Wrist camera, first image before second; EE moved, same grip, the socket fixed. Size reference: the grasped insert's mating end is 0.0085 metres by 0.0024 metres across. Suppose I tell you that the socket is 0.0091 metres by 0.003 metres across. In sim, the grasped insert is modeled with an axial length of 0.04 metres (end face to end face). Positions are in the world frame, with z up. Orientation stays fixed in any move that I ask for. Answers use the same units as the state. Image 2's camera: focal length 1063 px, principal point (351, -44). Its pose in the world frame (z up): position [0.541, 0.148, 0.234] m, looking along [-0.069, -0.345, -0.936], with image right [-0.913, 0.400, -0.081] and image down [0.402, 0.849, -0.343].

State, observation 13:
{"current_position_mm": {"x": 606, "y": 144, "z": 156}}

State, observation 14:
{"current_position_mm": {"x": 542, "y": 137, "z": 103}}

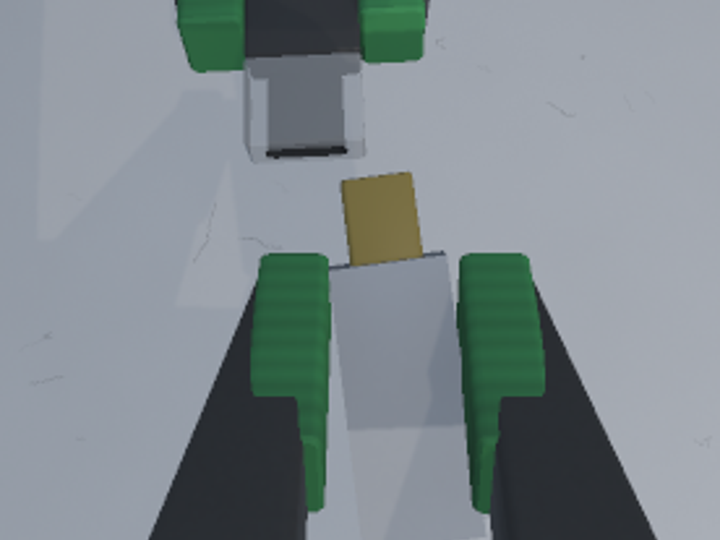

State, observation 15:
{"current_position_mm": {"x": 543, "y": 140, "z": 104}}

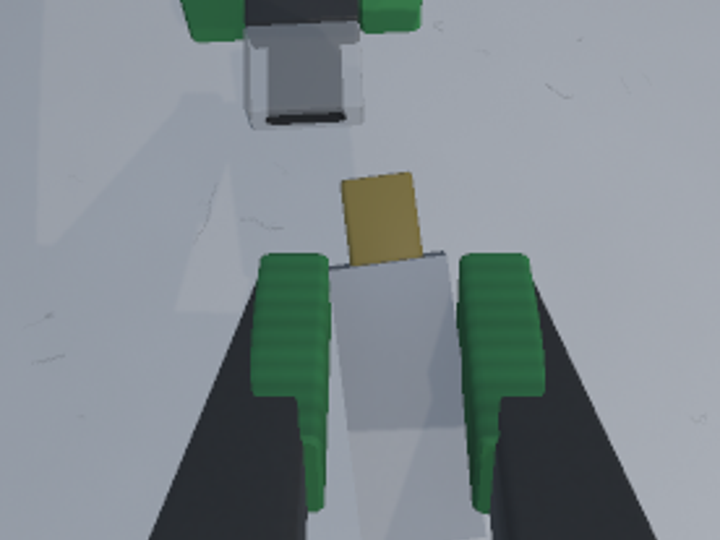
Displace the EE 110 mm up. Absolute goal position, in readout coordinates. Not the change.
{"x": 543, "y": 140, "z": 214}
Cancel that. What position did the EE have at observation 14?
{"x": 542, "y": 137, "z": 103}
